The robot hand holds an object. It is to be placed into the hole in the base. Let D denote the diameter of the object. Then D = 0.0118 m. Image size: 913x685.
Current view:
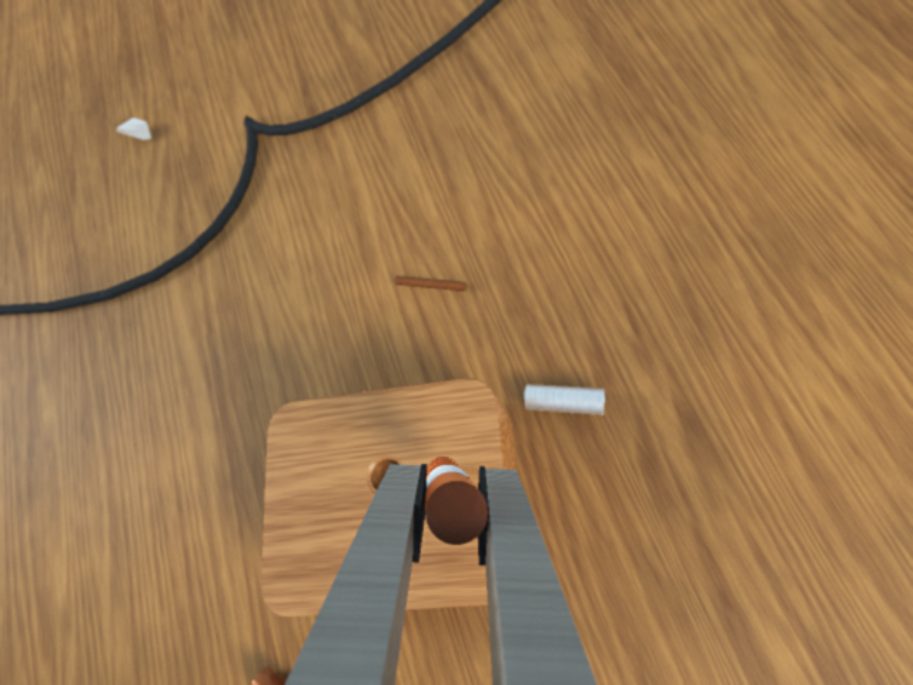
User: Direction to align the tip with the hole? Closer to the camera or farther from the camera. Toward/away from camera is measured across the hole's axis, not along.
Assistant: Farther
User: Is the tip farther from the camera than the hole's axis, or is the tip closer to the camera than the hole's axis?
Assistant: Closer
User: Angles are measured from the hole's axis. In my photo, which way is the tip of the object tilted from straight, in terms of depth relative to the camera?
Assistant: Away from the camera
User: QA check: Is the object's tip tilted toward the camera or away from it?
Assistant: The tip is tilted 19° away from the camera.
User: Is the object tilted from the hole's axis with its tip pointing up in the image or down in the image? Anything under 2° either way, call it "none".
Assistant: Up
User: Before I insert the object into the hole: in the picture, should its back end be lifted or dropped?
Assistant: Lifted
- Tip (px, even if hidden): (443, 474)
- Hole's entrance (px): (385, 476)
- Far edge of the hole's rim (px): (370, 470)
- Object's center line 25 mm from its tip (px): (445, 482)
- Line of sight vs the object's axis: 5°
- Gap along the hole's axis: 0.019 m
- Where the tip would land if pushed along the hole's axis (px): (455, 479)
